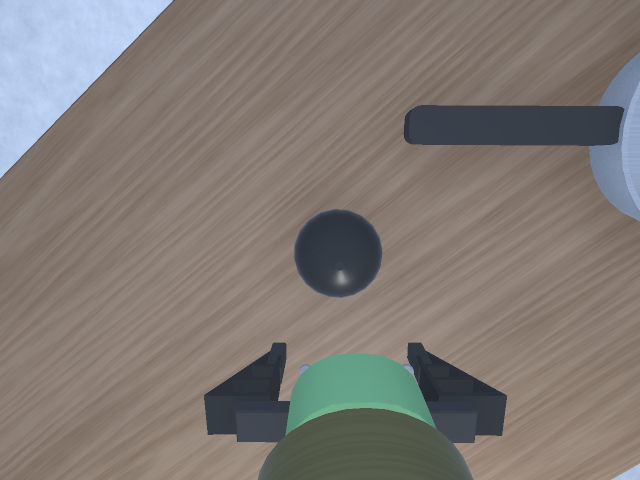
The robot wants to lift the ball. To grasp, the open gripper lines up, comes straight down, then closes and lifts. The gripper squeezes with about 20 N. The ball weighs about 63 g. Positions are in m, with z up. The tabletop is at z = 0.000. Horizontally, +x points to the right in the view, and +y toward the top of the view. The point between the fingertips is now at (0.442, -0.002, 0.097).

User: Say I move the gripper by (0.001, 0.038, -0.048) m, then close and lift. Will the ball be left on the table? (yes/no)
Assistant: yes

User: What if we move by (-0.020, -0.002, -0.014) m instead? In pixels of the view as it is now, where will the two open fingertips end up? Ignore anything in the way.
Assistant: (251, 339) and (363, 339)
